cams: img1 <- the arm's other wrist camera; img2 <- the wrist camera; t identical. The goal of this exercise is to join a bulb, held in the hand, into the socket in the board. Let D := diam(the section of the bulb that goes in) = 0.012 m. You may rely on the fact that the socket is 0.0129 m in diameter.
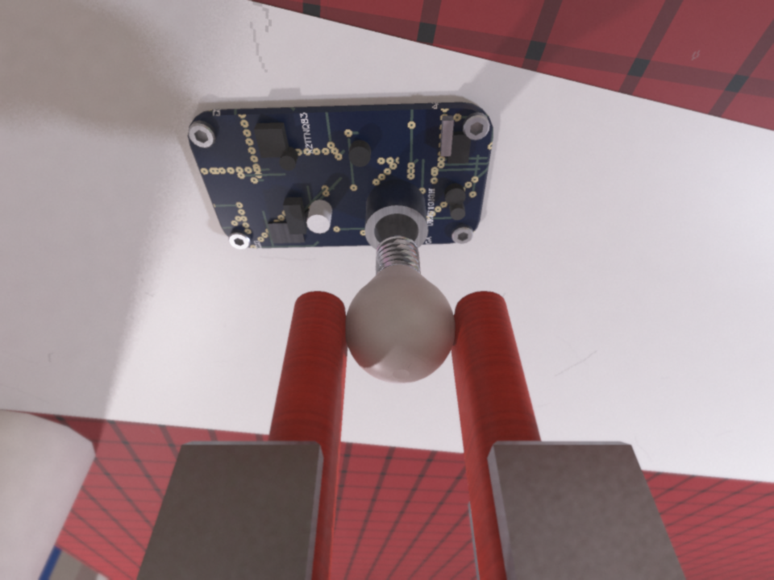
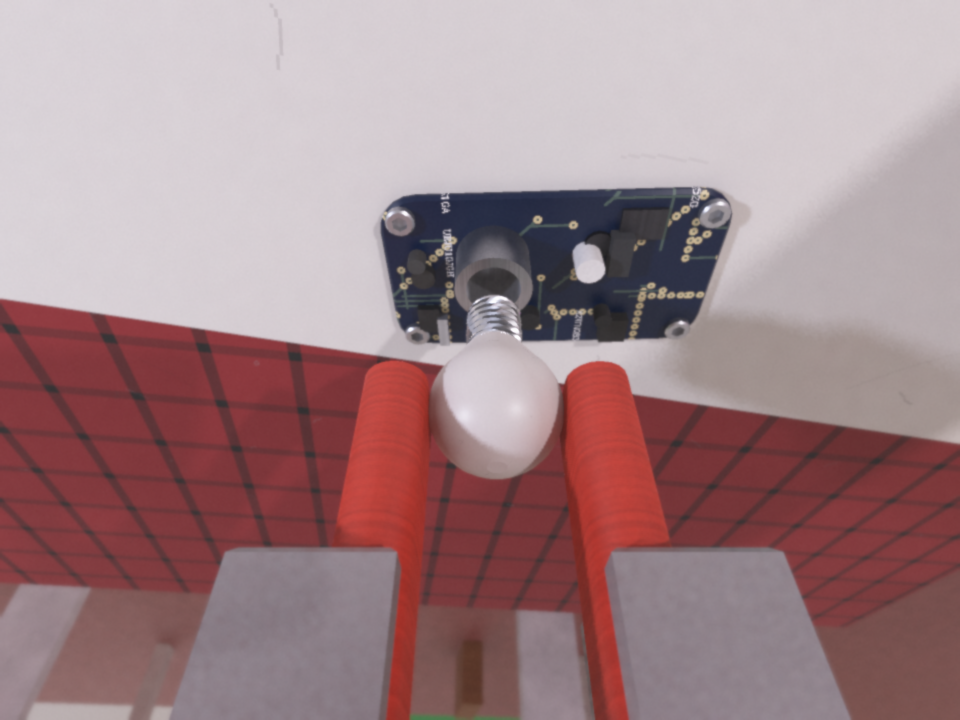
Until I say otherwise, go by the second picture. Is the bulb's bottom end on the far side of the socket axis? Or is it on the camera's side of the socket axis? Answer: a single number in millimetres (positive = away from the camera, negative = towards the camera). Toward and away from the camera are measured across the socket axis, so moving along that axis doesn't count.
0
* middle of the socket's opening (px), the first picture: [396, 231]
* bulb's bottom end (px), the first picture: [397, 251]
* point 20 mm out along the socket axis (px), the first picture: [397, 280]
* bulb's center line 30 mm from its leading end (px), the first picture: [400, 337]
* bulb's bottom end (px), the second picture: [493, 314]
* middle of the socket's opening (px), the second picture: [493, 290]
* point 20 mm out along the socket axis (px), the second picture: [495, 350]
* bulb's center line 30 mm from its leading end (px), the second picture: [496, 422]
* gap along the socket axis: 9 mm
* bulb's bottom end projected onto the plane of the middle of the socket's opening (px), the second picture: [493, 290]
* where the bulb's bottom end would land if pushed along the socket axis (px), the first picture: [396, 231]
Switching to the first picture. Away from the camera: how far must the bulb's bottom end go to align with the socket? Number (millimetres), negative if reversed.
0
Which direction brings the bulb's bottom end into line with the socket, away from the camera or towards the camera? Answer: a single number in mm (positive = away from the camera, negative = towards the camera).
0
